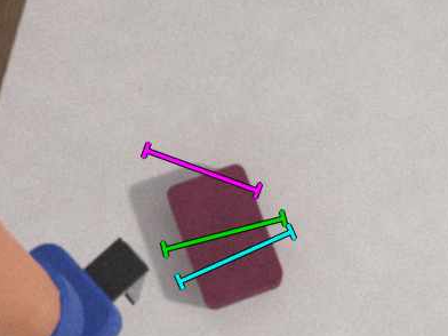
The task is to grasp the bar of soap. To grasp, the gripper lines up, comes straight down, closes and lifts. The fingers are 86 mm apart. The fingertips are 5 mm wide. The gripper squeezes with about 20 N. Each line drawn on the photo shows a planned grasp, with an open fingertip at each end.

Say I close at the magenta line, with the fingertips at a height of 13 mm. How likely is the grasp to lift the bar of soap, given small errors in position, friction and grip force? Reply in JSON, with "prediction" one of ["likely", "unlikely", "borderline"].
{"prediction": "unlikely"}
